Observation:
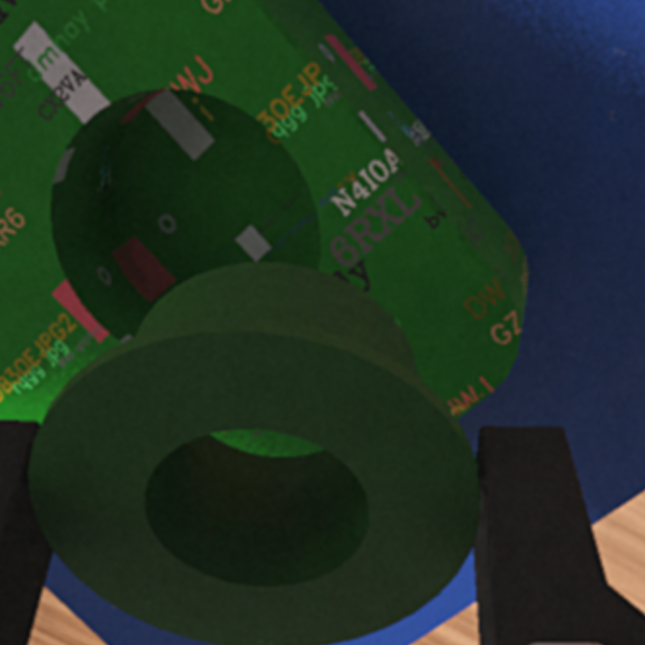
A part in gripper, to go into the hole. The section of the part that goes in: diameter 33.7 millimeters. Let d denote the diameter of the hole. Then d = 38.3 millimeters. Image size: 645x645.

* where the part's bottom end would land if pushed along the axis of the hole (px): [319, 325]
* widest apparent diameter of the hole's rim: 292 px
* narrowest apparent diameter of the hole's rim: 256 px
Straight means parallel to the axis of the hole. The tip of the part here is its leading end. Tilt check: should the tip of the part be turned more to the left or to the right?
right
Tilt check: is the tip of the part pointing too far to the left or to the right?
left
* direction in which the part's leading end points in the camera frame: [0.00, -0.66, 0.76]
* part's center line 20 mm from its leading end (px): [258, 507]
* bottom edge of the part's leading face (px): [285, 488]
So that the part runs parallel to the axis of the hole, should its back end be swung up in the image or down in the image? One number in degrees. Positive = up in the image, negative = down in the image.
17
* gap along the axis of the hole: 23 mm
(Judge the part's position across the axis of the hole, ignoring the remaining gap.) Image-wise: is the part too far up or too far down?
Too far down
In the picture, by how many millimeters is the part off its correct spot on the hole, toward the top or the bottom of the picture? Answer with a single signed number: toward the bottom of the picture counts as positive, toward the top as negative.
+12 mm
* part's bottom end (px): [275, 385]
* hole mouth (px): [183, 236]
